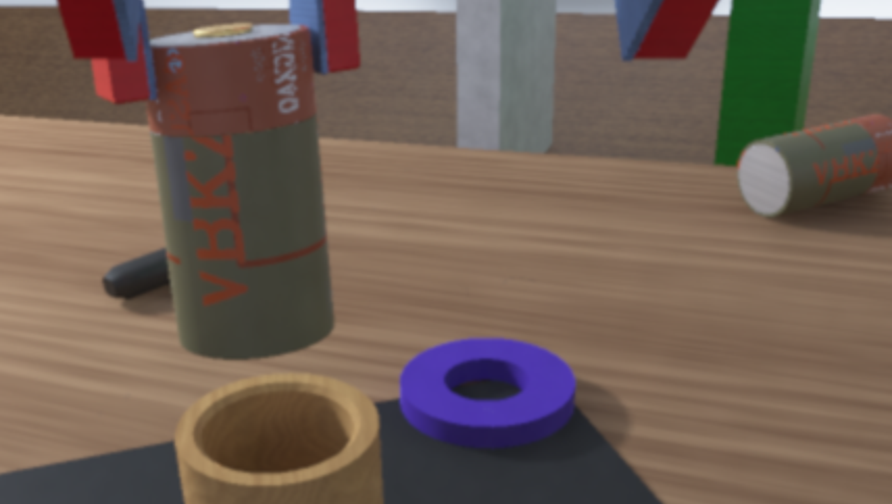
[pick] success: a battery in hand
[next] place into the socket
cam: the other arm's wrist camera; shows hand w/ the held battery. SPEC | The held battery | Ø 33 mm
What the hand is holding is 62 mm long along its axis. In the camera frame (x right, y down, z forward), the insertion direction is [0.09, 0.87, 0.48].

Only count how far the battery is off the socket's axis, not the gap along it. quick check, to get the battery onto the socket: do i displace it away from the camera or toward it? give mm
toward the camera, 2.1 mm
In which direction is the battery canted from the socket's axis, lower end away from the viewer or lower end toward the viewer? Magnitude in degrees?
toward, 8 degrees
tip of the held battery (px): (257, 332)
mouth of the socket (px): (276, 424)
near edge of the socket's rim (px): (281, 468)
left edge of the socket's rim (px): (199, 433)
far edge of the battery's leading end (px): (254, 307)
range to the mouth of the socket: 24.2 cm
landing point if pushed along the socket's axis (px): (266, 420)
